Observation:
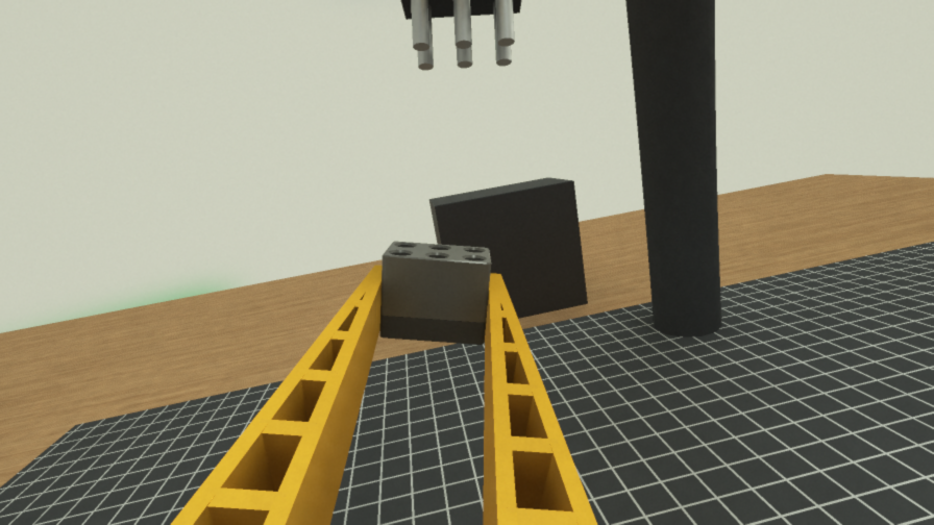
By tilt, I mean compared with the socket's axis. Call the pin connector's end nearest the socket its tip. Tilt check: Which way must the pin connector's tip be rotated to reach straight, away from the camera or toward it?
The tip must be rotated 18° away from the camera.

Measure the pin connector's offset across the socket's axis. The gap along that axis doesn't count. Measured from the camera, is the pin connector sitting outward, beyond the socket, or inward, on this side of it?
Inward

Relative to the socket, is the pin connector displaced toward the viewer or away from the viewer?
Toward the viewer

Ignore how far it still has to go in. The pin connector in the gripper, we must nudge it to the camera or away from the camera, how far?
Away from the camera, 5.8 mm.

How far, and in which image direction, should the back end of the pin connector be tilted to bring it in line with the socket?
6° to the right

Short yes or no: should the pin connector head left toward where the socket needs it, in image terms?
Yes

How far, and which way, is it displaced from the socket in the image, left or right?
4.1 mm right

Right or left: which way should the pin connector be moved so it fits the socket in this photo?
left
